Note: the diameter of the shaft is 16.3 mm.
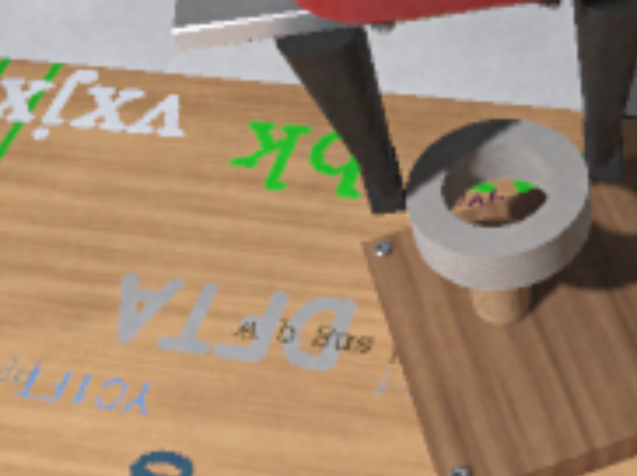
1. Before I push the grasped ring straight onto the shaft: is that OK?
Yes. It's lined up and straight, so slide it straight on.
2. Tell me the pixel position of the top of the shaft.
(490, 236)
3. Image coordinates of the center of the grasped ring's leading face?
(502, 219)
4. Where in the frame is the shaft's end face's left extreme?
(467, 241)
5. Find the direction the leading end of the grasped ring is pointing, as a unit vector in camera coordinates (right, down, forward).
[0.08, 0.65, 0.75]
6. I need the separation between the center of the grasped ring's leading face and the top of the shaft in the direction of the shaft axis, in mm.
6.4
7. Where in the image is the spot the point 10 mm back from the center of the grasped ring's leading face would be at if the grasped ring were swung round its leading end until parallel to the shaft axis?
(498, 193)
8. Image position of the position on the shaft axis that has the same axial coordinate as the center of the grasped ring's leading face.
(487, 221)
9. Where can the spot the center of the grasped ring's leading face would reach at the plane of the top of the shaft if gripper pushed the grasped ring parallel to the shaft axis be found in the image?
(505, 234)
